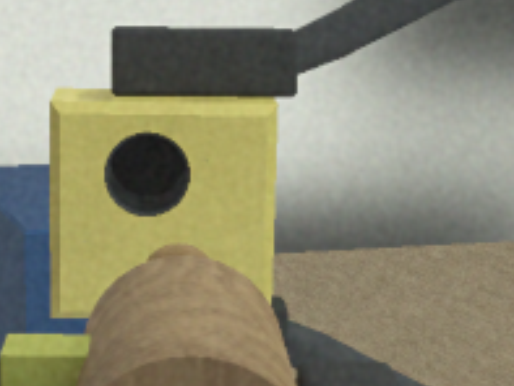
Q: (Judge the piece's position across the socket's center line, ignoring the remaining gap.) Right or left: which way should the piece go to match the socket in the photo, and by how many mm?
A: Left, 4.2 mm
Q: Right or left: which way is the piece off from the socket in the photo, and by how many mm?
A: Right, 4.2 mm
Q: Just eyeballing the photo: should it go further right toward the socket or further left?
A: It should go further left.
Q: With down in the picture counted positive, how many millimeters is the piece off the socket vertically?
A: 9.7 mm
